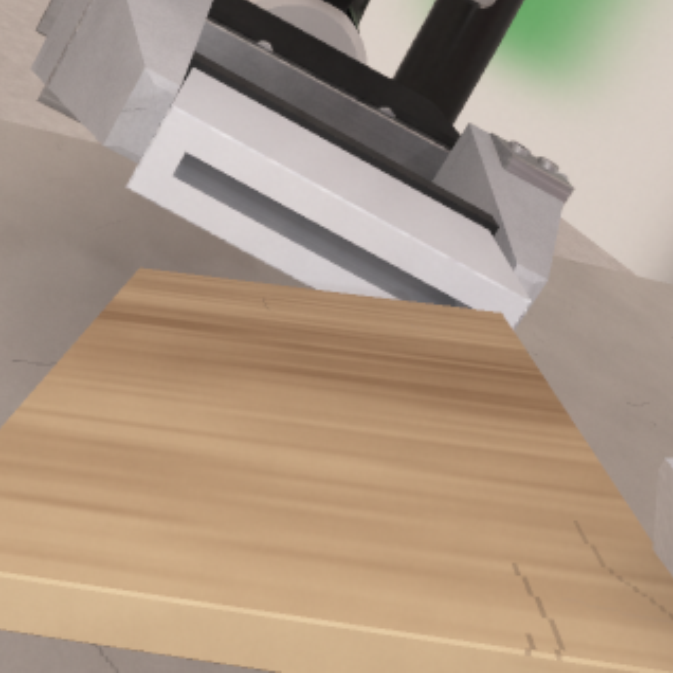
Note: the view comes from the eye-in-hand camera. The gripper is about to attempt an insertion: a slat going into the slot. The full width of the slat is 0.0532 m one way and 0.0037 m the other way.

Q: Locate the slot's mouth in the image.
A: (329,245)
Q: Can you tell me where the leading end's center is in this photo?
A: (316,302)
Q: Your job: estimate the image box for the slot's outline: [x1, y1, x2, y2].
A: [171, 151, 484, 337]
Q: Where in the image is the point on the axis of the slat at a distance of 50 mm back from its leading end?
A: (309,460)
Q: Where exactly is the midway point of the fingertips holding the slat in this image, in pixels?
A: (302,551)
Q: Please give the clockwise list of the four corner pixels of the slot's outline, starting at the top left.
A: (185,151), (484,314), (469,337), (171,175)
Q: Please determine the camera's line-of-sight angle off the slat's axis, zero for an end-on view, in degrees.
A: 16°
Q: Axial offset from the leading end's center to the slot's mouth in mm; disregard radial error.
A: 10 mm
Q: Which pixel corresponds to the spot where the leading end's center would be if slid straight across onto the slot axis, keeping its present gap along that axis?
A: (332,273)
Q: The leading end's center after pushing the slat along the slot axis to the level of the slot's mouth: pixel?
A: (315,272)
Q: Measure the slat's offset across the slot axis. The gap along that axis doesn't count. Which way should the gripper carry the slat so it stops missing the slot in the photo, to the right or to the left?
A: It should carry it to the right.
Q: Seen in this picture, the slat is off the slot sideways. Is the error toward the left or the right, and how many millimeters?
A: Toward the left, 3 mm
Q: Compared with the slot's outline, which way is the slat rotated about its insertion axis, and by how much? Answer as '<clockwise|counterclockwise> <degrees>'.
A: counterclockwise 24
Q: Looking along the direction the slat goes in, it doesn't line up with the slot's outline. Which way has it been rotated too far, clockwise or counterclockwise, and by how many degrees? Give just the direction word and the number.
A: counterclockwise 24
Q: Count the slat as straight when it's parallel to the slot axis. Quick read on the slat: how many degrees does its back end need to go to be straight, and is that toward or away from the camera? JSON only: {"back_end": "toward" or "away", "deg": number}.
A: {"back_end": "away", "deg": 10}
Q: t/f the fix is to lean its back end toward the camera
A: false
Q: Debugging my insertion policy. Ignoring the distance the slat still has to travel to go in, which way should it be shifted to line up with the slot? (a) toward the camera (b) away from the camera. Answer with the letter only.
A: a
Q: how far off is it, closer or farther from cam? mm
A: farther, 4 mm
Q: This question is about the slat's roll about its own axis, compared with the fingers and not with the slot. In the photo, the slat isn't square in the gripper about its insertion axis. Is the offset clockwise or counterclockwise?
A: Clockwise
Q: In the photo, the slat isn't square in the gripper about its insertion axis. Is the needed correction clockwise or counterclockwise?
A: Counterclockwise
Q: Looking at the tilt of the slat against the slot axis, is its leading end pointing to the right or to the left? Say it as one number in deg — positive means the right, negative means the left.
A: 2
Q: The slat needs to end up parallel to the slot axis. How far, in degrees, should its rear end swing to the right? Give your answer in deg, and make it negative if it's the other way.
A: 2
